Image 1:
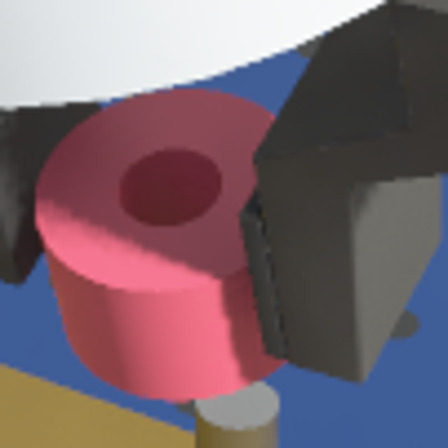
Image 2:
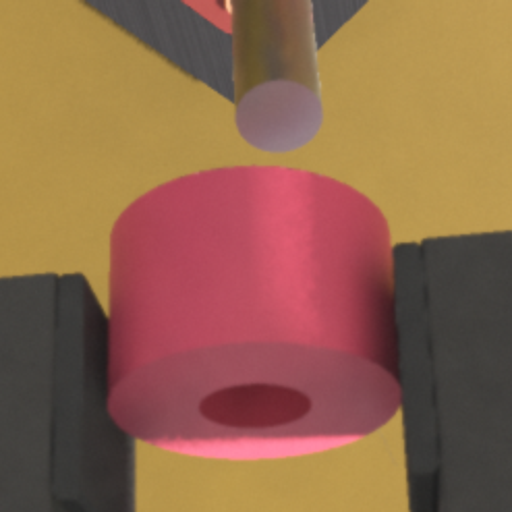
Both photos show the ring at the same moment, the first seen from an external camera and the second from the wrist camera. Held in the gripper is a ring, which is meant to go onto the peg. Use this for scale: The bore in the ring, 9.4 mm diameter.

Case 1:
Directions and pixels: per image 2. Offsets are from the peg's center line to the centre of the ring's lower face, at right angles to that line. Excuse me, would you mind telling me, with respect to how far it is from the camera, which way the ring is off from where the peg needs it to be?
Too far from the camera
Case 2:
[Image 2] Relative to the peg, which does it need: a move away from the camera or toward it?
toward
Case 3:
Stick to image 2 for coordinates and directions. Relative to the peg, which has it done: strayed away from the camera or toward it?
away
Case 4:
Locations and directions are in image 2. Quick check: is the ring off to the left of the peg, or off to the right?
It's off to the left.
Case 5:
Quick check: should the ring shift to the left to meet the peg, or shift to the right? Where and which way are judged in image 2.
It should shift to the right.
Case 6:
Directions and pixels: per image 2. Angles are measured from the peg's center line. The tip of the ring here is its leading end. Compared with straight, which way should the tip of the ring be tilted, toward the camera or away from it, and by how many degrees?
Away from the camera, 15°
